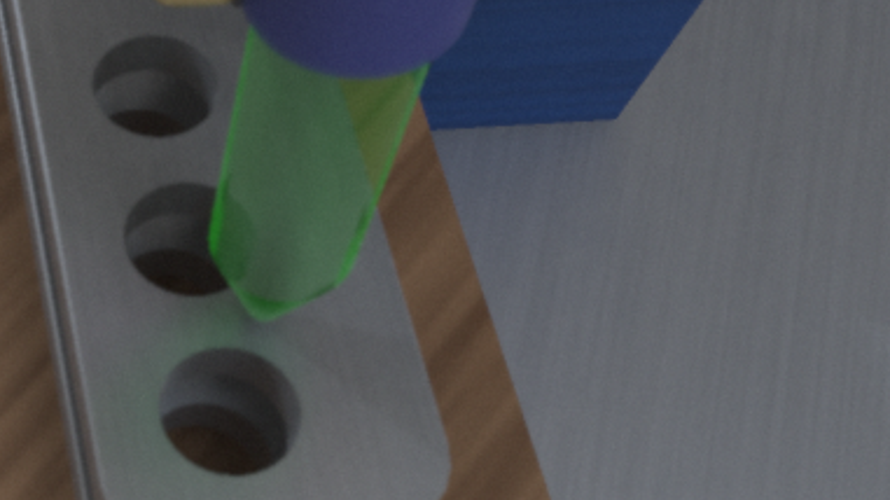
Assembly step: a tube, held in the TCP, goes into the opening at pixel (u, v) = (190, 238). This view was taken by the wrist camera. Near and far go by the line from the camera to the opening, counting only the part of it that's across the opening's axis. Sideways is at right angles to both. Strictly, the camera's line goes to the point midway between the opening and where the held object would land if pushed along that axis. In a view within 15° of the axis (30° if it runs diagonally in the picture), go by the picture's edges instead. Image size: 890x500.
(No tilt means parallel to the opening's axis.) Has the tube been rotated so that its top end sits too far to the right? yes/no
no
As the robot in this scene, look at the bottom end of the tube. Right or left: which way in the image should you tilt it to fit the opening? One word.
left
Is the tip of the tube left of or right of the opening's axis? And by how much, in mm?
11.1 mm right
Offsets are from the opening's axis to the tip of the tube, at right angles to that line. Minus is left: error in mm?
11.1 mm
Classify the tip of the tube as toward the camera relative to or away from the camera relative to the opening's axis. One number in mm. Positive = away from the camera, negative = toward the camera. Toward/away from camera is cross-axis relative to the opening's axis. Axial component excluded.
-7.2
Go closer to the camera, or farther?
Farther.
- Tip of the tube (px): [263, 306]
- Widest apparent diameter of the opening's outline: 135 px
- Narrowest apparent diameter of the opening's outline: 113 px
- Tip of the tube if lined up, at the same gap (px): [192, 230]
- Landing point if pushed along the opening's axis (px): [260, 313]
